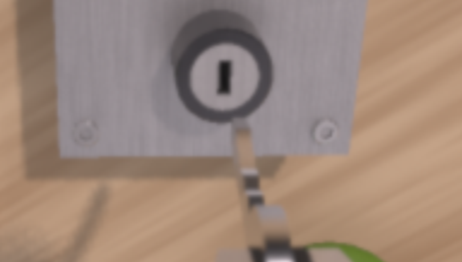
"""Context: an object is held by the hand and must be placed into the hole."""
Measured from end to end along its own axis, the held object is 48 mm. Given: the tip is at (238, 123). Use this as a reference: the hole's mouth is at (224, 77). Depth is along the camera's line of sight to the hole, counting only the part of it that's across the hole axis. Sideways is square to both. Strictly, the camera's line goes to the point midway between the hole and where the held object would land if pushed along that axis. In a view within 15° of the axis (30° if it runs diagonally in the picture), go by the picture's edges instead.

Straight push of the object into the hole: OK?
No. Swing the object's back end 5° to the right and 10° nearer to the camera, pivoting on its tip. Shift the object 1 mm further from the camera. Then push it straight in.
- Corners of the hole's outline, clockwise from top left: (218, 60), (232, 60), (230, 94), (216, 95)
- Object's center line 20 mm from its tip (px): (251, 198)
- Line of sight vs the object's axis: 32°
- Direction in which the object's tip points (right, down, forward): [0.00, -0.64, 0.77]
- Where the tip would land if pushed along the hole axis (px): (222, 74)
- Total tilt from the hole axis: 11°
